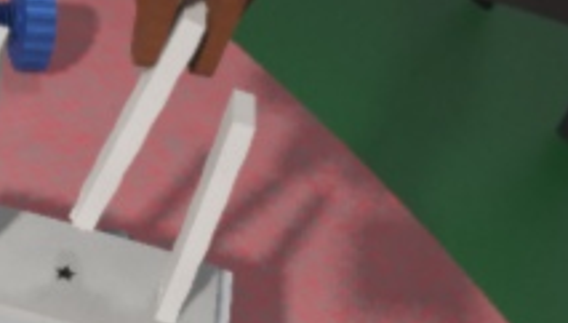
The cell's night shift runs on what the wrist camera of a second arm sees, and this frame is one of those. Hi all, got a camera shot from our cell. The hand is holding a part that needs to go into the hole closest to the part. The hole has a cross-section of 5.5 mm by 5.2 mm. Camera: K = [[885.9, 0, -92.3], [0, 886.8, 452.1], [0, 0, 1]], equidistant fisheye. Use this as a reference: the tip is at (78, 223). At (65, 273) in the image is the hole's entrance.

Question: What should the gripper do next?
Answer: Tilt the part's top 10.1° left, pivoting on its tip. Move the part 5.5 mm closer to the camera. Then guide it straight in.
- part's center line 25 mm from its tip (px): (123, 141)
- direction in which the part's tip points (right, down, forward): [-0.22, 0.47, 0.86]
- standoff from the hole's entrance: 10.5 mm
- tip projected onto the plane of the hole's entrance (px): (69, 257)
